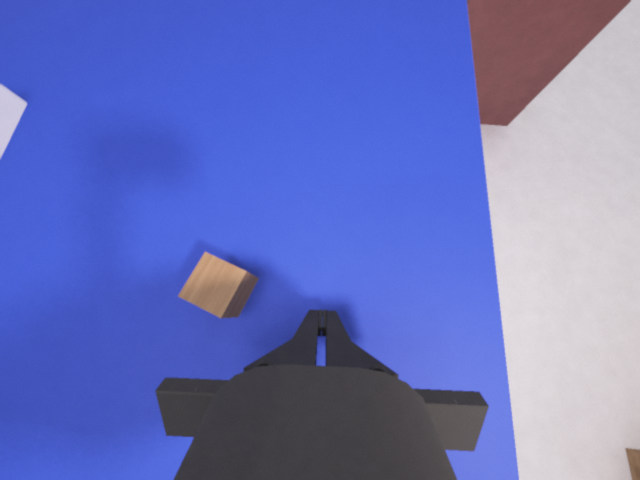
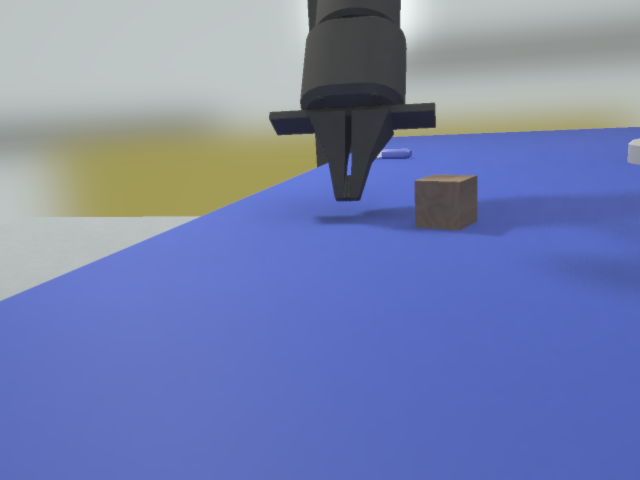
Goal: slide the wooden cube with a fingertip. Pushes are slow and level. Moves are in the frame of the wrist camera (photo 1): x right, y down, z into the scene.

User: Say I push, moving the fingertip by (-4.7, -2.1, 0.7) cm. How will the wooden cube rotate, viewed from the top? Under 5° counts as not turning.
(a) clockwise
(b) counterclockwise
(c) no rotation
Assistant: b

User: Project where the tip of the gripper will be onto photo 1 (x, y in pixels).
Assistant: (243, 274)

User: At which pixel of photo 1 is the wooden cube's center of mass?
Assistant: (222, 286)
